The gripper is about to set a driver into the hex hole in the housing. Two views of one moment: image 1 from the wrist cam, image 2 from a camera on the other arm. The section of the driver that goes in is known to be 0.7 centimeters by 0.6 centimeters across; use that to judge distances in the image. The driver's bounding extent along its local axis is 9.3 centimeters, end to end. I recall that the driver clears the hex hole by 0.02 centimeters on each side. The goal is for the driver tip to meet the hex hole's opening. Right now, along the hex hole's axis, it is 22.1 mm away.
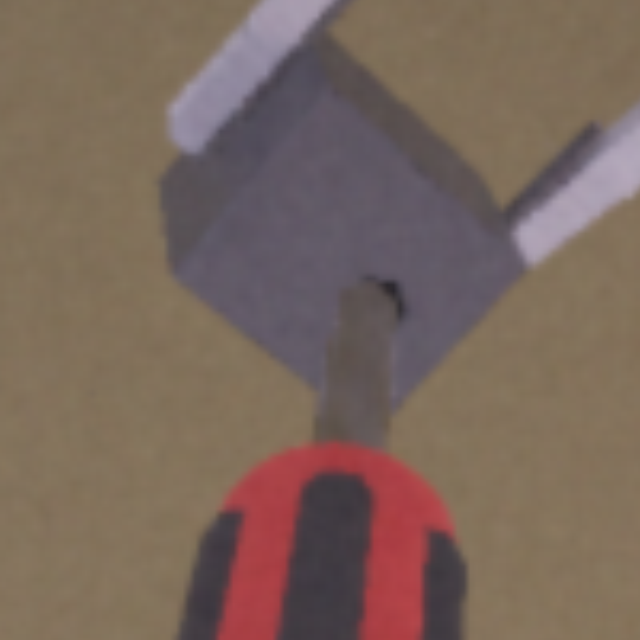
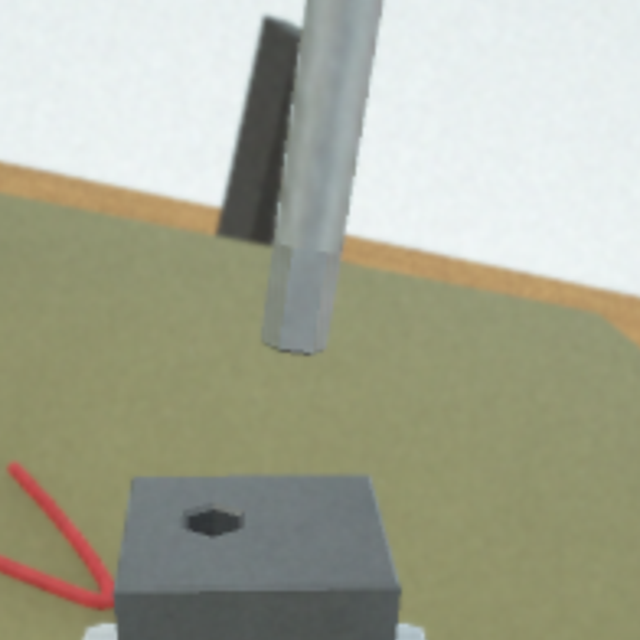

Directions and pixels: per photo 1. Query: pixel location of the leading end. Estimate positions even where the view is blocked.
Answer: (366, 310)
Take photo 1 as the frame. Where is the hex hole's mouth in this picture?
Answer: (375, 308)
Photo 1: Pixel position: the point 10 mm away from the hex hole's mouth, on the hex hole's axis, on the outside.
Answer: (386, 343)
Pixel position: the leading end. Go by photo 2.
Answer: (292, 348)
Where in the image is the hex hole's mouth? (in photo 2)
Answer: (213, 519)
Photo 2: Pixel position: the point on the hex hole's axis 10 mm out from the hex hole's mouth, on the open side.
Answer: (211, 441)
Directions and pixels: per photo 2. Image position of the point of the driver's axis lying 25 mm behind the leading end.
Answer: (334, 70)
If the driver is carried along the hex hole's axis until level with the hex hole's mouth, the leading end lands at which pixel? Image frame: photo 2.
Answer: (287, 534)
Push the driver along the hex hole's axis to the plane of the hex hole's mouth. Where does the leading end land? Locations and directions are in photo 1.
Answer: (341, 235)
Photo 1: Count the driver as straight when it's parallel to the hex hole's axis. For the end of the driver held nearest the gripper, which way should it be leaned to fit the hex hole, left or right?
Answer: right
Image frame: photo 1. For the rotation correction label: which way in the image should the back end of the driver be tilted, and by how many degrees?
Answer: Right, 10°
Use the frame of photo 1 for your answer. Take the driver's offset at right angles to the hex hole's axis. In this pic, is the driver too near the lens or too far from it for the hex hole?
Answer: Too near
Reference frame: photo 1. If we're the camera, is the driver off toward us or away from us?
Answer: toward us
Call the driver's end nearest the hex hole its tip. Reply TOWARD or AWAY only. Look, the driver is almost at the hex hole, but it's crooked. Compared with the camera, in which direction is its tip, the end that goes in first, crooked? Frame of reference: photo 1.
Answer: AWAY
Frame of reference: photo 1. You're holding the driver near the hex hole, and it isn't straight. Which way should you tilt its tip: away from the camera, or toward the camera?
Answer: toward
